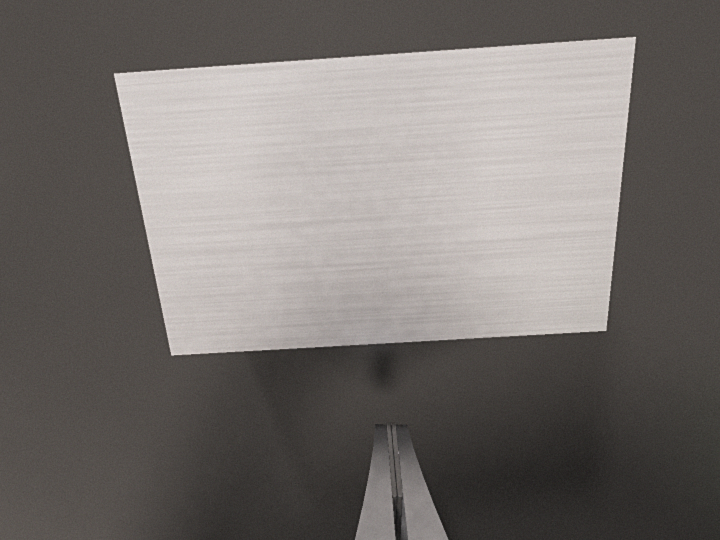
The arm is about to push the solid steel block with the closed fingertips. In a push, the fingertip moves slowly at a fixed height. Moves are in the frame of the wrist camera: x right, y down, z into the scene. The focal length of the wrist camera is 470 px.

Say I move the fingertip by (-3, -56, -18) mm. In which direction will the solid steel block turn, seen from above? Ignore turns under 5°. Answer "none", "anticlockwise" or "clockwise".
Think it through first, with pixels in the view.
The push goes from (390, 443) to (383, 259).
In the view, it goes mostly up.
The center of mass is at (376, 197).
The push's line passes through the center of mass.
Pushing up, through the center of mass, slides it with almost no turn.
Answer: none
